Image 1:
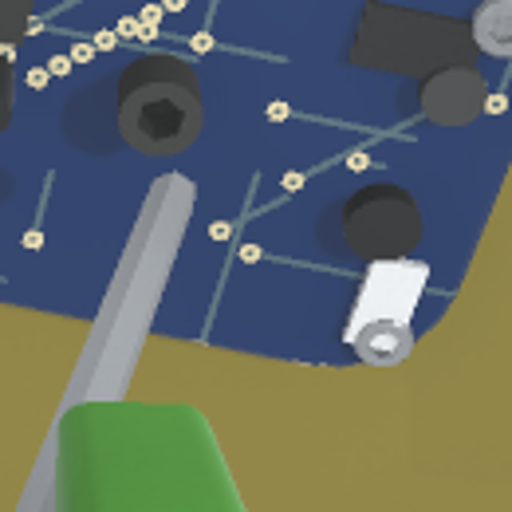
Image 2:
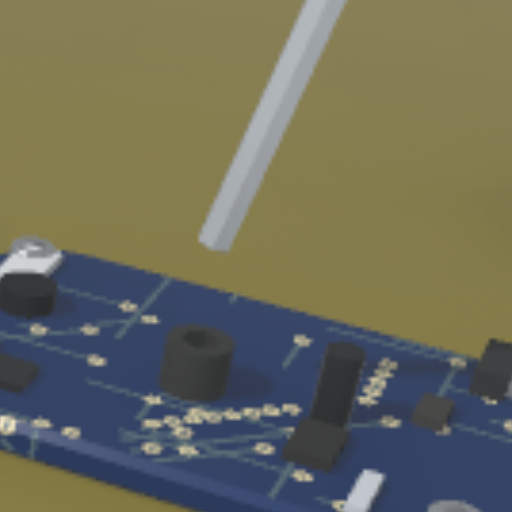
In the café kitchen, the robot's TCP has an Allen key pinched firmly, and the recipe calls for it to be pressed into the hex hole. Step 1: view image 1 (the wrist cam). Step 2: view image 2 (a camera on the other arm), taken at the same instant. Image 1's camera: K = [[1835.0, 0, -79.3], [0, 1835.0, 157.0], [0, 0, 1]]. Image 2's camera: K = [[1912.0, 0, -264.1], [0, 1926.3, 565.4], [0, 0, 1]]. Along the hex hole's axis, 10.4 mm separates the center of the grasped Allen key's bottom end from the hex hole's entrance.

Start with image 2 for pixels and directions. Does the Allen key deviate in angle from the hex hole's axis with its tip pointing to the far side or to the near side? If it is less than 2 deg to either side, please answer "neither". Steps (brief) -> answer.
If it were straight, the Allen key would be seen about 67° from end-on
It's seen about 63° from end-on
Its back end leans 67 - 63 = 4° to the near side, so its tip points to the far side
=> Far side
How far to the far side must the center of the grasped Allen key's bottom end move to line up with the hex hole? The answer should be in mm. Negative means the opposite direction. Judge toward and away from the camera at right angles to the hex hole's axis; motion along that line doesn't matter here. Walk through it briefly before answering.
Image 2: tip at (213,243), hex hole at (201,339)
Image 1: tip at (174,191), hex hole at (160,119)
Let g be the gap along the axis, d the offset away from image 2's camera, and s the offset to the right in image 2
s ≈ -0.7 mm
In image 2 it looks 9.8 mm out along the axis: 0.9 g + 0.44 d = 9.8
In image 1 it looks 5.8 mm out along the axis: 0.47 g + 0.88 d - 0.09 s = 5.8
Solving: g = 10.4 mm, d = 1.0 mm
=> -1.0
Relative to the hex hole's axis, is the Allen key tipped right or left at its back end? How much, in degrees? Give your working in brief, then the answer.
Tip at (213,243)
20 mm back along its center line: (294,67)
If it were straight, that would be at (252,51)
The difference has a component of 44.6 px right
At about 10.68 px/mm, that's 44.6 / 10.68 = 4.2 mm
Its back end leans asin(4.2 / 20) = 12° that way, so its tip points left
=> Right, 12 deg
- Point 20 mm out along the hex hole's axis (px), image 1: (170,244)
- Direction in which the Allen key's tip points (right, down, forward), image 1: [0.29, -0.41, 0.87]
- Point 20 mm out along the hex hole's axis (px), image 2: (238,158)
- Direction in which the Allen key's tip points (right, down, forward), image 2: [-0.23, 0.73, 0.65]
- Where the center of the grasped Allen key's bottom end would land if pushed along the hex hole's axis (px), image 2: (194,334)
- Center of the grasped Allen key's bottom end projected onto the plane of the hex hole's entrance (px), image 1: (168,129)
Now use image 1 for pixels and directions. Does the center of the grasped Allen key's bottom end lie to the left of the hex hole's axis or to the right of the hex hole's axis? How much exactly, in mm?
Right, 0.6 mm
